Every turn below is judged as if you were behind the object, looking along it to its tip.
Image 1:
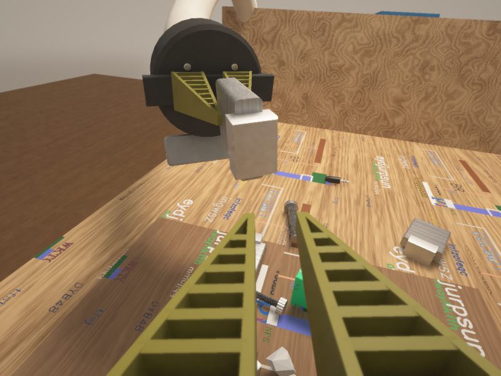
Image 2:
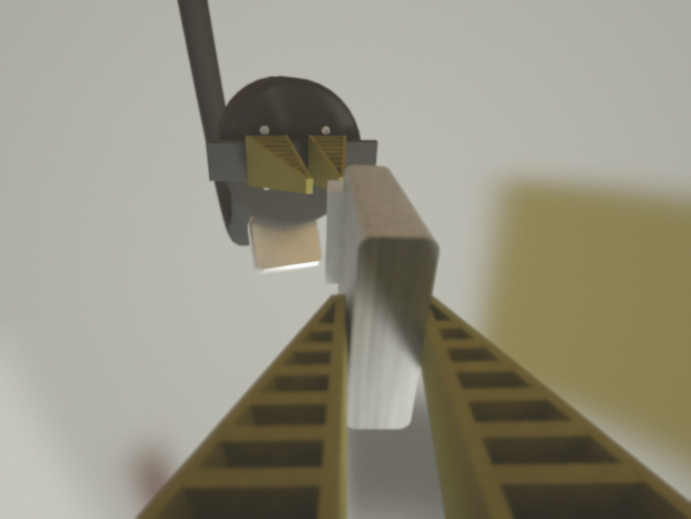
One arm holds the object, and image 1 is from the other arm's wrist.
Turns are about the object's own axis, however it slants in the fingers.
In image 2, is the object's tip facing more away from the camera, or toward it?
Away

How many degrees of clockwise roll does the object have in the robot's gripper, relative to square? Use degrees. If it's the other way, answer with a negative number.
5

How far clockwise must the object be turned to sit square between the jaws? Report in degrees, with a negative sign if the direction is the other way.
-5
